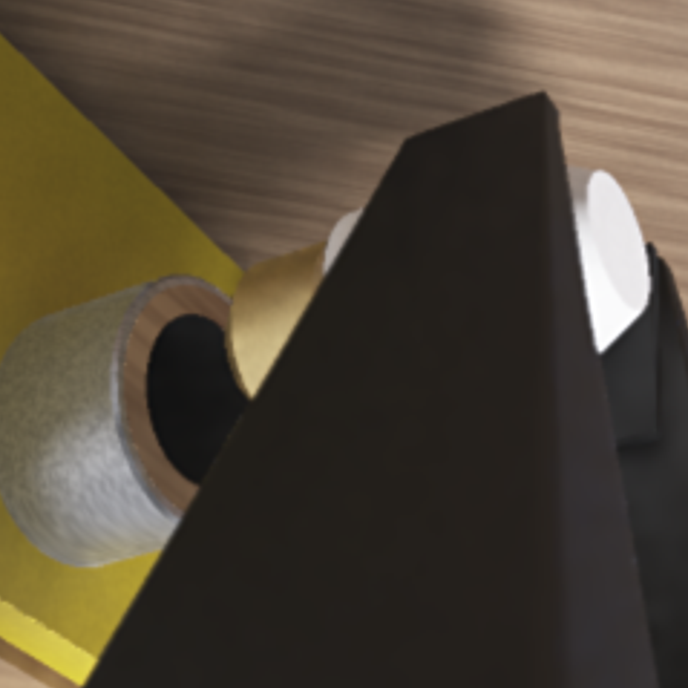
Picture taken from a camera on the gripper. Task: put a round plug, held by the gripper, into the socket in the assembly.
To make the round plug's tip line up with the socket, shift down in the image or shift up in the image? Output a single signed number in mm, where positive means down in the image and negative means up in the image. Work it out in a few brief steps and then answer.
Tip at [262, 349], socket at [203, 399]
Gap along the axis ≈ 7.4 mm
Pushed straight in, it lands at [201, 368]
Its miss has a component of 30.3 px up in the image
Scale that way ≈ 10.08 px/mm
Offset = 30.3 / 10.08 = 3.0 mm
Final answer: 3.0
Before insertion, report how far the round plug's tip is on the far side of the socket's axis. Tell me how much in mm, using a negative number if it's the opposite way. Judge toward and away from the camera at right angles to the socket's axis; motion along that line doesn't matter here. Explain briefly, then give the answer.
Tip at [262, 349], socket at [203, 399]
Gap along the axis ≈ 7.4 mm
Pushed straight in, it lands at [201, 368]
Its miss has a component of 4.7 px away from the camera
Scale that way ≈ 6.21 px/mm
Offset = 4.7 / 6.21 = 0.8 mm
Final answer: 0.8
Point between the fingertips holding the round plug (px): [545, 198]
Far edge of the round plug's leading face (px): [293, 341]
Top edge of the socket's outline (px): [183, 314]
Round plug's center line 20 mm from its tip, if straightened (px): [436, 296]
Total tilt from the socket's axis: 0°
